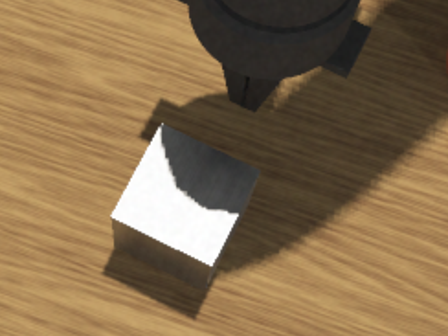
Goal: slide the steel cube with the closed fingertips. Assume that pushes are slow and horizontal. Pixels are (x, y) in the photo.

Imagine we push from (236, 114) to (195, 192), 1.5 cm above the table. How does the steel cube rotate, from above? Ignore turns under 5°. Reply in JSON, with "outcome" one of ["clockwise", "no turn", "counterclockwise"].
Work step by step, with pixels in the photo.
In the photo, it goes mostly down.
The center of mass is at (183, 210). Projected to the push's height, it's at (182, 217).
The push's line passes through the center of mass.
Pushing down, through the center of mass, slides it with almost no turn.
Answer: {"outcome": "no turn"}
